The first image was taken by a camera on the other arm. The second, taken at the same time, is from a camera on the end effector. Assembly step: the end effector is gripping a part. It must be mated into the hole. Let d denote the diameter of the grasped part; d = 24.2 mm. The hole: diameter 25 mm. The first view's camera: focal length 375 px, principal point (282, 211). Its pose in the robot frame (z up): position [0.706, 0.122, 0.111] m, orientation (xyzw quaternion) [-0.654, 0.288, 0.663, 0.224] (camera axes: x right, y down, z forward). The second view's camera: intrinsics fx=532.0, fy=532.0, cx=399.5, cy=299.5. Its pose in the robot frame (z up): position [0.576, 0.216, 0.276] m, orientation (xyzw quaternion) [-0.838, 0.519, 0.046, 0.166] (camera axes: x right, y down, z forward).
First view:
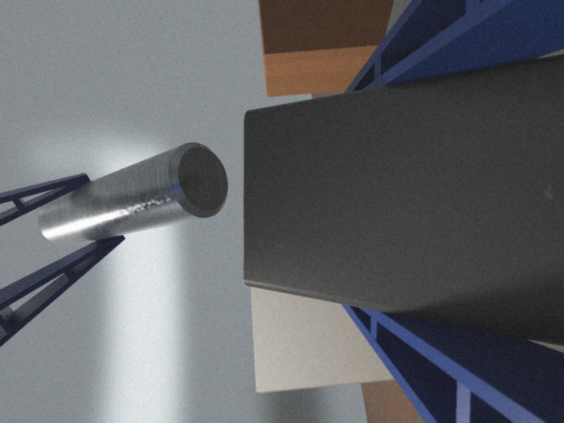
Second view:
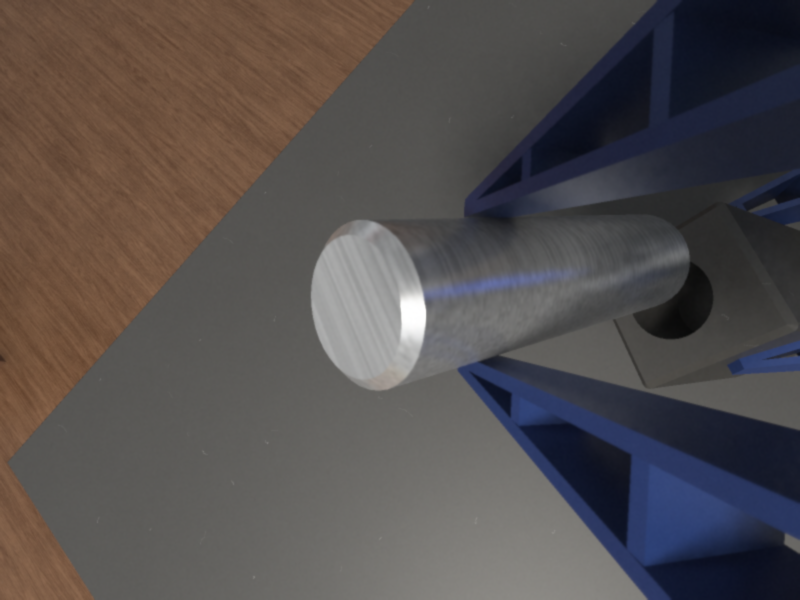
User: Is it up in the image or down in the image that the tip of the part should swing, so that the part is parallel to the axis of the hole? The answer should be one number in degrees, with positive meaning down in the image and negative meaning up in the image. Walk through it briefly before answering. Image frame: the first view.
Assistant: Tip at (204, 178)
50 mm back along its center line: (118, 204)
If it were straight, that would be at (117, 182)
The difference has a component of 22.2 px down in the image
At about 2.56 px/mm, that's 22.2 / 2.56 = 8.7 mm
Its rear end leans asin(8.7 / 50) = 10° that way, so its tip points up in the image
Final answer: 10
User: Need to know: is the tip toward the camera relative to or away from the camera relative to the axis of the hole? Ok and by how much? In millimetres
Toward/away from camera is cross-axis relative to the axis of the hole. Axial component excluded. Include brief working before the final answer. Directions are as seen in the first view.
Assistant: The first view: tip at (204, 178), hole at (298, 193)
The second view: tip at (642, 261), hole at (669, 298)
Let g be the gap along the axis, d the offset away from the first view's camera, and s the offset downward in the first view
s ≈ -5.1 mm
In the first view it looks 29.2 mm out along the axis: 0.83 g - 0.56 d - 0.02 s = 29.2
In the second view it looks 7.1 mm out along the axis: 0.42 g + 0.78 d - 0.46 s = 7.1
Solving: g = 28.7 mm, d = -9.4 mm
Final answer: 9.4 mm toward
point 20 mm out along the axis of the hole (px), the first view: (246, 193)
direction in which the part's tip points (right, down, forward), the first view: [0.79, -0.15, -0.59]
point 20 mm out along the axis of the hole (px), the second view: (635, 295)
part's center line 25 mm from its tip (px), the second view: (596, 268)
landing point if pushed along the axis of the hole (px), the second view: (691, 269)
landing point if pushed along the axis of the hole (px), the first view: (278, 175)
